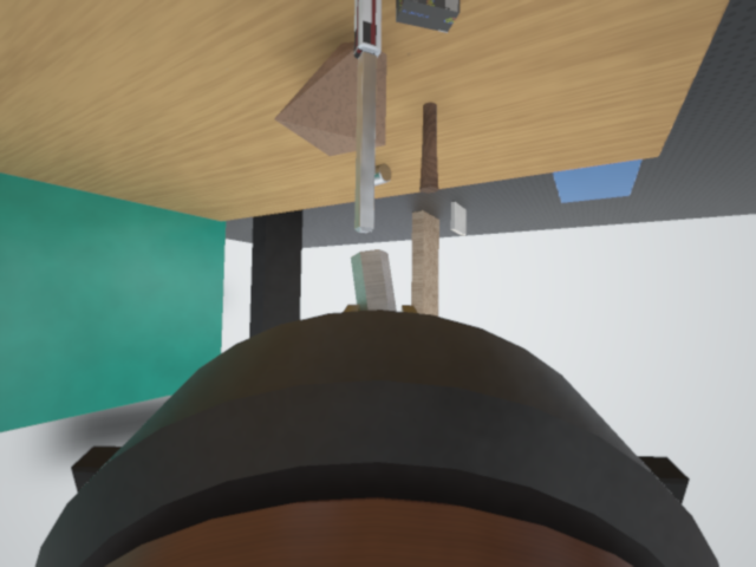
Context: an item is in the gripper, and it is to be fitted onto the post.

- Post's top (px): (364, 231)
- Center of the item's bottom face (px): (369, 254)
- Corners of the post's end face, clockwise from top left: (355, 232), (360, 230), (372, 231), (367, 233)
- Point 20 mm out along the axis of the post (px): (363, 280)
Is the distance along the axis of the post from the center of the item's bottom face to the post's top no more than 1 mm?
No
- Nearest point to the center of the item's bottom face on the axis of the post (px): (363, 256)
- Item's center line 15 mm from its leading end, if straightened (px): (368, 292)
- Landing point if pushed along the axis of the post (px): (369, 229)
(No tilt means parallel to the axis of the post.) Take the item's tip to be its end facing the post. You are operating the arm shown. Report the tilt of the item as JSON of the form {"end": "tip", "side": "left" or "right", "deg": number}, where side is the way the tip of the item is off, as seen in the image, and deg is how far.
{"end": "tip", "side": "left", "deg": 8.7}
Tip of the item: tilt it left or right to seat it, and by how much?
Right by 8.7°
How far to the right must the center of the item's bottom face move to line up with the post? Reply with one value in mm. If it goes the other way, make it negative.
-2.3
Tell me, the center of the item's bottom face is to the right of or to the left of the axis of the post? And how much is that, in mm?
Right, 2.3 mm
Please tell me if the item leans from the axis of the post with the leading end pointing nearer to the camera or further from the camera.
Further
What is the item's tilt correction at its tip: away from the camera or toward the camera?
The tip needs 8.1° toward the camera.
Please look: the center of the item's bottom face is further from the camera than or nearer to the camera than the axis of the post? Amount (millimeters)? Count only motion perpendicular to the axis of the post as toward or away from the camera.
Can't tell exactly from this view: probably between 16.0 mm nearer and 4.0 mm nearer. I'd look again from closer, or from another side.
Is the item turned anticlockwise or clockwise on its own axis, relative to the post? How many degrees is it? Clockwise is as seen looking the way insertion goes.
Anticlockwise, 20.2°
